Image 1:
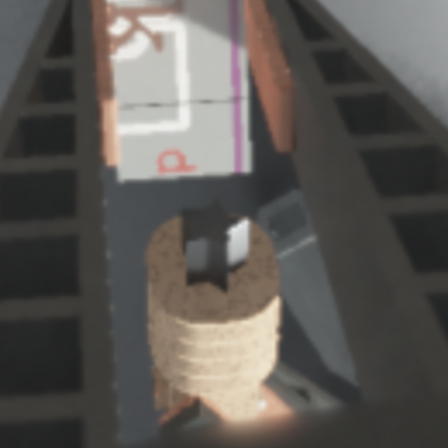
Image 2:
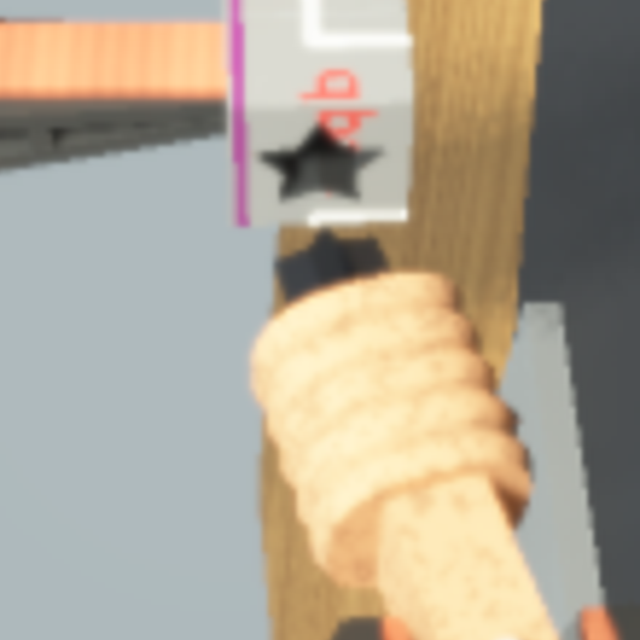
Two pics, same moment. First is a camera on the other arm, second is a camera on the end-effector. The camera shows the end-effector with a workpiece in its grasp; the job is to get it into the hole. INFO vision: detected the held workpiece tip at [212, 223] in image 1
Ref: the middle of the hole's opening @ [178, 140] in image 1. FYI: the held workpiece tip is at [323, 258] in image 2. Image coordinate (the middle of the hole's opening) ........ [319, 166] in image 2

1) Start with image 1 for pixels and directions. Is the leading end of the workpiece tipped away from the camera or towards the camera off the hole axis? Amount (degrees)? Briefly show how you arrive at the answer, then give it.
Leading end at [212, 223]
30 mm back along its center line: [211, 370]
If it were straight, that would be at [220, 422]
The difference has a component of 45.5 px away from the camera
At about 5.82 px/mm, that's 45.5 / 5.82 = 7.8 mm
Its back end leans asin(7.8 / 30) = 15° that way, so its leading end points towards the camera
Final answer: 15° towards
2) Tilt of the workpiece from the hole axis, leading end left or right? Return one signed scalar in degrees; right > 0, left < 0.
2
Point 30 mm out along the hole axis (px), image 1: [188, 348]
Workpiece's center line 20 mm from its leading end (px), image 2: [411, 481]
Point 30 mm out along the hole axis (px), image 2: [337, 496]
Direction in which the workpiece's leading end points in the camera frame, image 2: [-0.28, -0.79, 0.55]
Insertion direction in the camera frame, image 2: [-0.02, -0.82, 0.57]
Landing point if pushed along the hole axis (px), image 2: [317, 137]
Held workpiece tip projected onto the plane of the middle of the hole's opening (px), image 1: [209, 139]
